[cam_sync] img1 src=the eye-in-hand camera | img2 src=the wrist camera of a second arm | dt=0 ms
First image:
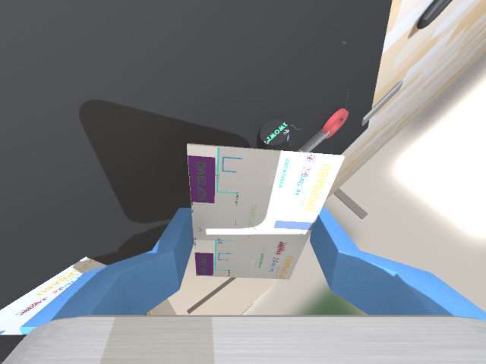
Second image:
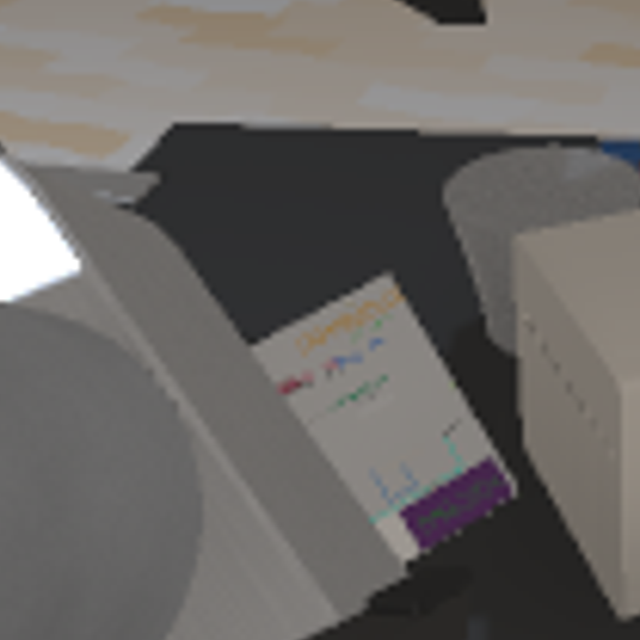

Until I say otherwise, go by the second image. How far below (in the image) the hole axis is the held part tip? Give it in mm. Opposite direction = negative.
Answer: -5
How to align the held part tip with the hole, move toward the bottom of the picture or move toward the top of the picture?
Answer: Down
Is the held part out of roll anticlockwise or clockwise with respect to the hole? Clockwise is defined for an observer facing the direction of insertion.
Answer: Clockwise
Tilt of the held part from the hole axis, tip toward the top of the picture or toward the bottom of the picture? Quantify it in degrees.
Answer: 17° up
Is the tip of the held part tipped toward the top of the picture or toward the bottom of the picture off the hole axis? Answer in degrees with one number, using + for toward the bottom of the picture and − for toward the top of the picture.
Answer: -17
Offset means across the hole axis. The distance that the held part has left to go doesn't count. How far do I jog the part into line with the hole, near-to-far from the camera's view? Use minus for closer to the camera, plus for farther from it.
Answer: +3 mm
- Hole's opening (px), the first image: [223, 285]
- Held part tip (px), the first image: [243, 277]
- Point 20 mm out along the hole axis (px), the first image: [234, 271]
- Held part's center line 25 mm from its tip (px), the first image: [248, 252]
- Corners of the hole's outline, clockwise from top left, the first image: [186, 310], [250, 262], [252, 265], [188, 314]
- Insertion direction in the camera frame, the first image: [-0.37, 0.68, 0.63]
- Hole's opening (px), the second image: [564, 379]
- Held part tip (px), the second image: [453, 381]
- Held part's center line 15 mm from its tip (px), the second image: [391, 417]
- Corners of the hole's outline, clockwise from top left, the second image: [523, 311], [611, 449], [611, 458], [523, 320]
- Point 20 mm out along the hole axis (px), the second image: [475, 400]
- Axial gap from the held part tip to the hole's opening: 24 mm
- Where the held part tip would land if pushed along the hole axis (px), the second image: [563, 356]
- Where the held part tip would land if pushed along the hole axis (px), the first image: [229, 293]
